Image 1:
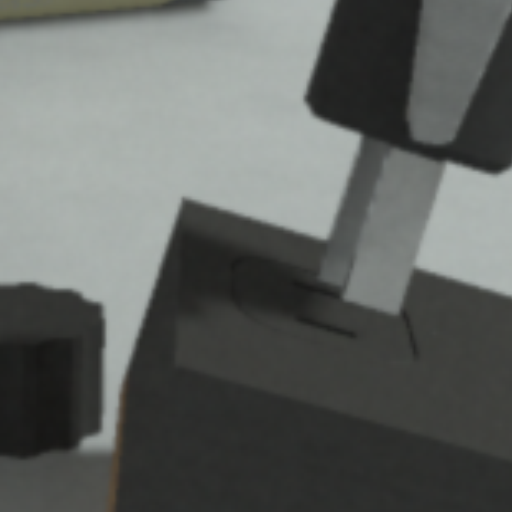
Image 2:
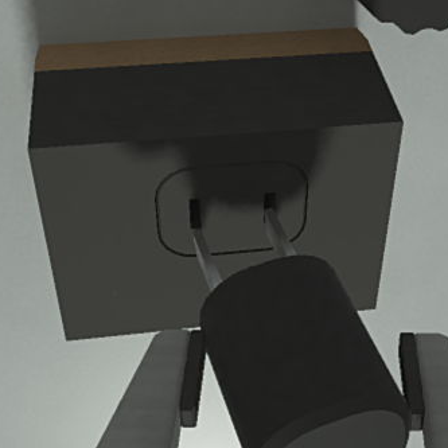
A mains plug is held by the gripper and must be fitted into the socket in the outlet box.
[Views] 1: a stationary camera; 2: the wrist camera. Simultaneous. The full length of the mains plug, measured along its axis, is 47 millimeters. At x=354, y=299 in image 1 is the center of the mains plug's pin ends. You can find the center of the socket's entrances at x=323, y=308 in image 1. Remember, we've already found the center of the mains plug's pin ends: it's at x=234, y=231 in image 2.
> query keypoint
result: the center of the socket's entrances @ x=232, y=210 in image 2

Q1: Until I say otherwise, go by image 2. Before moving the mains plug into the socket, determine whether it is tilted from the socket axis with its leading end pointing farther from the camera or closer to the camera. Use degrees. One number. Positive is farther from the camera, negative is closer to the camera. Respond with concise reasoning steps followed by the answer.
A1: If it were straight, the mains plug would be seen about 44° from end-on
It's seen about 46° from end-on
Its back end leans 46 - 44 = 2° farther from the camera, so its leading end points closer to the camera
Final answer: -2

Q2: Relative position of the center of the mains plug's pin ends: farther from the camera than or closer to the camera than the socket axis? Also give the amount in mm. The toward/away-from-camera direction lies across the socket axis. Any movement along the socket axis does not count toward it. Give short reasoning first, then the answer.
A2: Image 2: leading end at x=234, y=231, socket at x=232, y=210
Image 1: leading end at x=354, y=299, socket at x=323, y=308
Let g be the gap along the axis, d the offset away from image 2's camera, and s the offset to the right in image 2
s ≈ -0.4 mm
In image 2 it looks 3.5 mm out along the axis: 0.68 g + 0.74 d = 3.5
In image 1 it looks 2.8 mm across the axis (right is positive): 0.96 d - 0.27 s = 2.8
Solving: g = 2.1 mm, d = 2.8 mm
Final answer: 2.8 mm farther

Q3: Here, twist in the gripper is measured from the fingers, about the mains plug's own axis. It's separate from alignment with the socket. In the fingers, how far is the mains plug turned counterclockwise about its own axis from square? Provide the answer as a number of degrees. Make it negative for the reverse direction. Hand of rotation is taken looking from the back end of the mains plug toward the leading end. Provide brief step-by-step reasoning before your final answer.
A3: Across its leading end, its midline runs from x=194, y=243 to x=273, y=219
Square in the fingers, that would run from x=193, y=241 to x=273, y=221
So it's rolled about 4° counterclockwise
Final answer: +4

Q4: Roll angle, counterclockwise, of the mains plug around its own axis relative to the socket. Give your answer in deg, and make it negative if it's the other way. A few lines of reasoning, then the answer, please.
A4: Across its leading end, its midline runs from x=194, y=243 to x=273, y=219
Matched to the socket, that would run from x=193, y=240 to x=273, y=222
So it's rolled about 6° counterclockwise
Final answer: +6

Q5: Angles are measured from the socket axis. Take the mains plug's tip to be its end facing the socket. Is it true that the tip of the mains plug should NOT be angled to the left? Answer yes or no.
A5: yes
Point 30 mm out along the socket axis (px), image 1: x=412, y=54
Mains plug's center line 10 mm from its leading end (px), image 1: x=382, y=213
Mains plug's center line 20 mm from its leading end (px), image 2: x=272, y=316
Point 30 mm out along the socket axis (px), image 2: x=257, y=348
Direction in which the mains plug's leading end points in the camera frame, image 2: [-0.34, -0.63, 0.70]
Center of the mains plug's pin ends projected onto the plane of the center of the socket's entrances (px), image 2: x=232, y=222
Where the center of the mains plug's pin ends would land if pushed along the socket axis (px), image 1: x=348, y=316

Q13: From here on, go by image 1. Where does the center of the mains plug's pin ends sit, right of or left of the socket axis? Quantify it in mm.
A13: 2.8 mm right

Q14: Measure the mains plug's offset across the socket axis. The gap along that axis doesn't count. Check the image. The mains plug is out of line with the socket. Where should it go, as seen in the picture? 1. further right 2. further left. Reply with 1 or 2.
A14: 2
